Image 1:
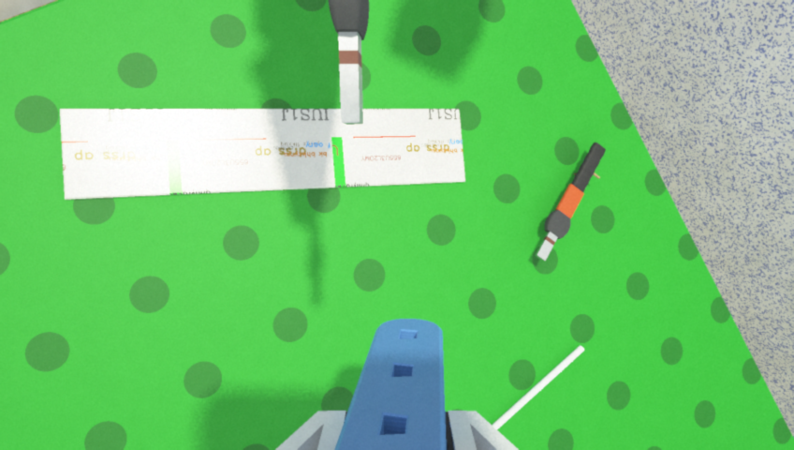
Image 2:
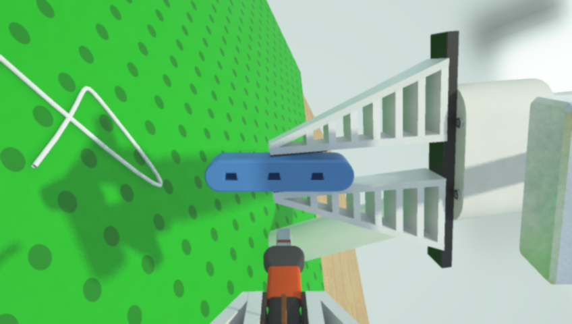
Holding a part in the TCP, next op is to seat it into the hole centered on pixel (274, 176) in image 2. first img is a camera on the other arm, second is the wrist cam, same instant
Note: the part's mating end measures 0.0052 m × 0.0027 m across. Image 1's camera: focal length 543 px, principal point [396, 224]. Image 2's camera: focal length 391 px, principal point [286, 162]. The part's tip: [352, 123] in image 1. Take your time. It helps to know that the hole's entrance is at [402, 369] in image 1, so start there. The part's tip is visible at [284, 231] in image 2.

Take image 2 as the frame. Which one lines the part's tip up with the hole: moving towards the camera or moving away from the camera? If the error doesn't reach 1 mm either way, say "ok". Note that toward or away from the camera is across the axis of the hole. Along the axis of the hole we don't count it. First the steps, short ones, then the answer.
Image 2: tip at [284, 231], hole at [274, 176]
Image 1: tip at [352, 123], hole at [402, 369]
Let g be the gap along the axis, d the offset away from image 2's camera, and s the offset to the right in image 2
s ≈ 4.6 mm
In image 2 it looks 18.4 mm out along the axis: 0.27 g + 0.96 d - 0.05 s = 18.4
In image 1 it looks 36.9 mm out along the axis: 0.93 g + 0.04 d - 0.37 s = 36.9
Solving: g = 41.2 mm, d = 7.8 mm
Answer: towards

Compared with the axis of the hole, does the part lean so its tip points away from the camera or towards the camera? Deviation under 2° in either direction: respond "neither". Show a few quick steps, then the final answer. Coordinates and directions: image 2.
If it were straight, the part would be seen about 24° from end-on
It's seen about 25° from end-on
Its back end leans 25 - 24 = 1° away from the camera, so its tip points towards the camera
Answer: neither

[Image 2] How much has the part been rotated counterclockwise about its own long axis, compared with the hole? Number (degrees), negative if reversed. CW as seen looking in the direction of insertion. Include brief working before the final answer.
Across its tip, its midline runs from [276, 232] to [291, 231]
Matched to the hole, that would run from [276, 232] to [291, 231]
So it's rolled about 0°
Answer: 0

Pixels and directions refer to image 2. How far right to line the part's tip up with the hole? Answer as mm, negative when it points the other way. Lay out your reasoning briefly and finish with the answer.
Tip at [284, 231], hole at [274, 176]
Gap along the axis ≈ 41.4 mm
Pushed straight in, it lands at [283, 193]
Its miss has a component of 10.4 px right
Scale that way ≈ 2.27 px/mm
Offset = 10.4 / 2.27 = 4.6 mm
Answer: -4.6
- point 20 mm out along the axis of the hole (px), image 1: [403, 255]
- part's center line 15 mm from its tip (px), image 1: [350, 23]
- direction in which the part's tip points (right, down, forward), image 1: [0.02, 0.99, 0.12]
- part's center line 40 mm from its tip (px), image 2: [284, 303]
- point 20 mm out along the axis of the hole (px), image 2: [272, 190]
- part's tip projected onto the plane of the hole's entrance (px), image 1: [353, 378]

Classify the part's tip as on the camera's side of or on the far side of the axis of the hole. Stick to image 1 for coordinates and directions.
camera's side
